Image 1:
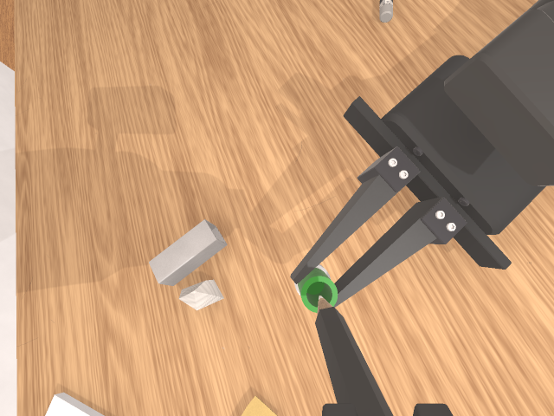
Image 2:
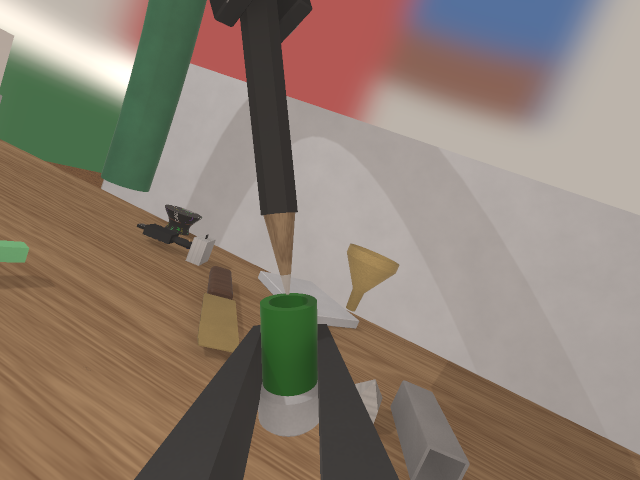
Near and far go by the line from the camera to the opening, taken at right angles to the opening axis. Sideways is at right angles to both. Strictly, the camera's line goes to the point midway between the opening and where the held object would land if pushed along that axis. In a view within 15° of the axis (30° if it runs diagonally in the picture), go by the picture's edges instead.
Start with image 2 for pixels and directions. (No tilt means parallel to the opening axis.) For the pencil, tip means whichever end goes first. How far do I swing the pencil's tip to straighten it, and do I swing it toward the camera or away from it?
4°, away from the camera
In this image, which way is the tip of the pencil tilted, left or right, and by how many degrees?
Right, 5 degrees
